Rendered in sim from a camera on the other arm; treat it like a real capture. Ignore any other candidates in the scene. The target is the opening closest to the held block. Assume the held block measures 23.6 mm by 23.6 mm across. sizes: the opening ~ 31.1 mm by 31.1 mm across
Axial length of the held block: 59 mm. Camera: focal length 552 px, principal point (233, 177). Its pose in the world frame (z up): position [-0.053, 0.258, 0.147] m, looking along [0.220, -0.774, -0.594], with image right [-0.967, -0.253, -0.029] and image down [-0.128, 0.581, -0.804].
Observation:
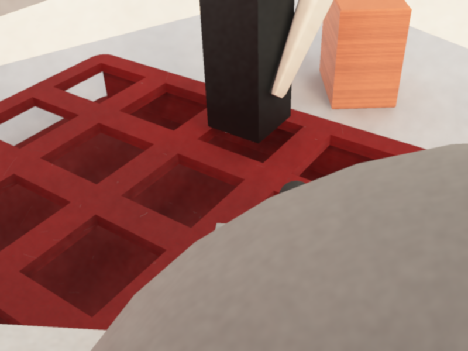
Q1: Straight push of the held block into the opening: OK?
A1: Yes. It's lined up and straight, so guide it straight in.

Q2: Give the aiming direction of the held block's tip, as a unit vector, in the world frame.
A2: [0.00, -0.01, -1.00]

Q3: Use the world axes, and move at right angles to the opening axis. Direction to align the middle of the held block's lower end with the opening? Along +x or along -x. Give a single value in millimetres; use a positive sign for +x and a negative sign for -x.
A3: -0.3

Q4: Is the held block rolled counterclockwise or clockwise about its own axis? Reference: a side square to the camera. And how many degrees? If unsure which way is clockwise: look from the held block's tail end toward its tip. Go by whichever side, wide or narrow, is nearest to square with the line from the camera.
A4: clockwise, 34.0°

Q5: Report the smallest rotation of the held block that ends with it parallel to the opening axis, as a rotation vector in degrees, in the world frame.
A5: [0, 0, 0]
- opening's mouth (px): (251, 132)
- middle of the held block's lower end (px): (249, 122)
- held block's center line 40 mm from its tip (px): (248, 24)
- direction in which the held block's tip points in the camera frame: [0.03, 0.80, 0.60]
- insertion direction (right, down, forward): [0.03, 0.80, 0.59]
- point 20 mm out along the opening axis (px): (250, 88)
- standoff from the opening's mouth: 5.6 mm
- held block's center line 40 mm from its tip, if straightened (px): (248, 24)
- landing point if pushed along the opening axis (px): (249, 133)
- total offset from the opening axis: 1.1 mm
